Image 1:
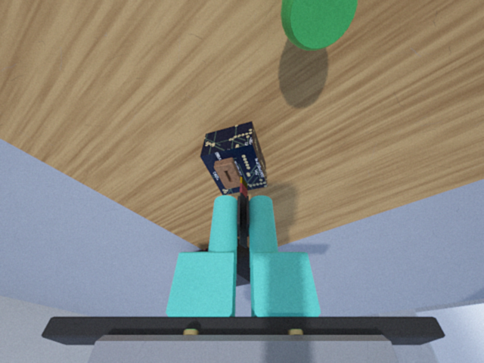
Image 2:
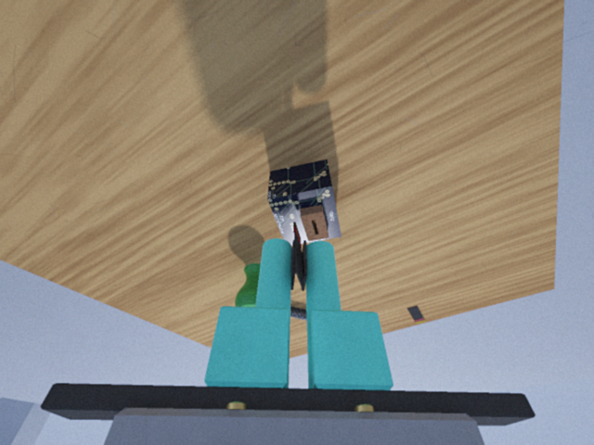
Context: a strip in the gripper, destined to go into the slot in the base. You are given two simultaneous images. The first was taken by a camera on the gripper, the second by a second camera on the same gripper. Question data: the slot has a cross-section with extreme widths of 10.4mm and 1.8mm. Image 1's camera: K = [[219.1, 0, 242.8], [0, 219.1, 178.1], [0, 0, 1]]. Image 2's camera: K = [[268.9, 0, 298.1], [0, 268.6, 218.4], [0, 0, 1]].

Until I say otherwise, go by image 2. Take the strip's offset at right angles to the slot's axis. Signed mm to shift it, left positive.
-9 mm

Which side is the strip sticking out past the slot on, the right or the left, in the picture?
left

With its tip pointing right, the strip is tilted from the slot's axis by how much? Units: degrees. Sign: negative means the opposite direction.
-2

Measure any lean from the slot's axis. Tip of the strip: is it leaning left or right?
Left.

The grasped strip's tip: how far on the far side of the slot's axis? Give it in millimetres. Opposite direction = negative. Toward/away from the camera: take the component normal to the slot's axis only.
-2

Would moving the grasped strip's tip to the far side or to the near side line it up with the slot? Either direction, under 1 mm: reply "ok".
far side

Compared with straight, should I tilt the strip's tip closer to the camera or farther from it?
Closer to the camera.

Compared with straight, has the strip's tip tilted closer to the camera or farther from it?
Farther from the camera.

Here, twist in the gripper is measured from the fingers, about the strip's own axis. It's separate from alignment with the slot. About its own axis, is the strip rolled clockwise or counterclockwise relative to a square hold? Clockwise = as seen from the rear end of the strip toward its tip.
counterclockwise

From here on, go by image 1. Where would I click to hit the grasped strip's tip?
(244, 180)

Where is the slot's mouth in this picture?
(228, 177)

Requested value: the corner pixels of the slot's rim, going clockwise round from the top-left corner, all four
(224, 171), (227, 170), (232, 182), (230, 183)

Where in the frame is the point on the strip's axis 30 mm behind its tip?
(243, 230)

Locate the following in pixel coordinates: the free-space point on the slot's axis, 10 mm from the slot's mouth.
(227, 189)

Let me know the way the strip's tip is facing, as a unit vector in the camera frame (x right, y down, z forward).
[0.01, -0.87, 0.50]

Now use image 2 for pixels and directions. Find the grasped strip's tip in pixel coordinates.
(297, 230)

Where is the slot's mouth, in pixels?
(315, 227)

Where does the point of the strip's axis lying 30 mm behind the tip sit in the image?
(299, 268)

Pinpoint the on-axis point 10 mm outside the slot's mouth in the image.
(316, 242)

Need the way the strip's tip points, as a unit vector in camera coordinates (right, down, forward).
[-0.03, -0.48, 0.88]

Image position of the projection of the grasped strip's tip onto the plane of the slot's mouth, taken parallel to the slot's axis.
(297, 226)

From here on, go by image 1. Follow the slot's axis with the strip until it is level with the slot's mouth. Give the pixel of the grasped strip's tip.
(244, 177)
